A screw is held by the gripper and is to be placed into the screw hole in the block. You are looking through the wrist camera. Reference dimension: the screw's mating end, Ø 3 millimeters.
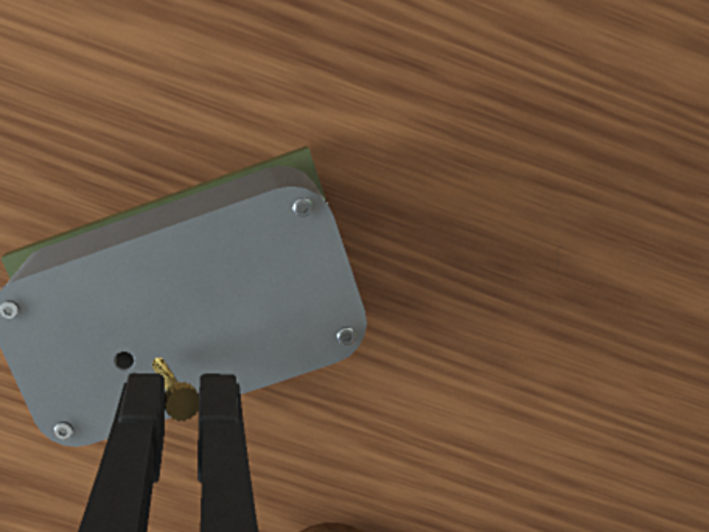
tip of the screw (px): (158, 363)
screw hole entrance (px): (124, 360)
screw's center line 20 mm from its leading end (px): (182, 402)
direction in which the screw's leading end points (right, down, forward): [-0.30, -0.25, 0.92]
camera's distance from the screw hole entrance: 18.5 cm
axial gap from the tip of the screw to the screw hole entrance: 3 mm
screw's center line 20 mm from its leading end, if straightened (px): (151, 404)
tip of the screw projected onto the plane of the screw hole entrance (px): (159, 358)

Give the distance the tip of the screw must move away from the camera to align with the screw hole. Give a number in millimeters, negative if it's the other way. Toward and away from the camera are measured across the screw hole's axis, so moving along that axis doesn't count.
+2

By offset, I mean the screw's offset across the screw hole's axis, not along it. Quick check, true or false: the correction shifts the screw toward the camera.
False

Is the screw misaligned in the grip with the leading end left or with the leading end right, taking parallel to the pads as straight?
left
